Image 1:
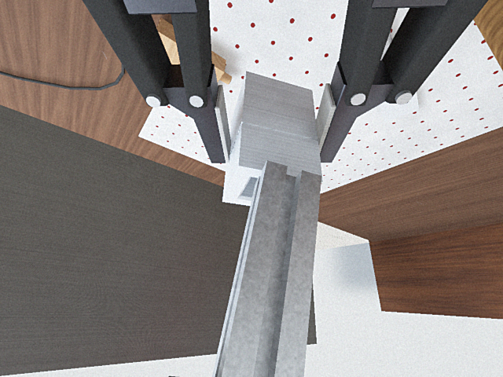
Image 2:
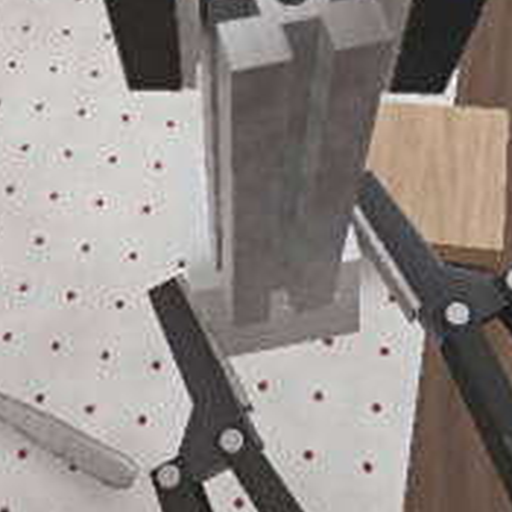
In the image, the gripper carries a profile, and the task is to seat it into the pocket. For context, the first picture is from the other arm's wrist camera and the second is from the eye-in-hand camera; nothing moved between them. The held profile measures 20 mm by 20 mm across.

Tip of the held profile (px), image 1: (285, 180)
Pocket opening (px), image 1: (267, 192)
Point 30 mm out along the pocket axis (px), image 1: (266, 260)
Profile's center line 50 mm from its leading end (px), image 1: (261, 328)
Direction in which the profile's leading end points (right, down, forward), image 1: [0.20, -0.89, 0.41]
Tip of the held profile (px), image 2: (268, 272)
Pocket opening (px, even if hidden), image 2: (259, 198)
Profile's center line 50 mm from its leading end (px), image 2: (280, 127)
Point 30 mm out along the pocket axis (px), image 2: (242, 129)
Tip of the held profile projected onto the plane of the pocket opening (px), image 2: (269, 276)
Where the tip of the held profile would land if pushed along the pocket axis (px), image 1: (285, 174)
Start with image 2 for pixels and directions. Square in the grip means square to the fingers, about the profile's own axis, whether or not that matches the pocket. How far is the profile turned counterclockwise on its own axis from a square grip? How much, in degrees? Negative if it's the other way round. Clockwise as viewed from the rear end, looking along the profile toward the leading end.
15
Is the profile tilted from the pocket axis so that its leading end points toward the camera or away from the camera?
Toward
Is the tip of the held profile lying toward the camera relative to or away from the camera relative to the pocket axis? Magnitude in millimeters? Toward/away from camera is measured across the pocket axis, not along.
Toward, 18 mm
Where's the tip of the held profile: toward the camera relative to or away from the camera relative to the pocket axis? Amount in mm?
Toward, 18 mm
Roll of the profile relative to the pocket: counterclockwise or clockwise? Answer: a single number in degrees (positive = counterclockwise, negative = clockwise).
5
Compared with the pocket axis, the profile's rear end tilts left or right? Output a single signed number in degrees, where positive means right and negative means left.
9
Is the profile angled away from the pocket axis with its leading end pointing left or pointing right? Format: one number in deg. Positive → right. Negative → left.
-9
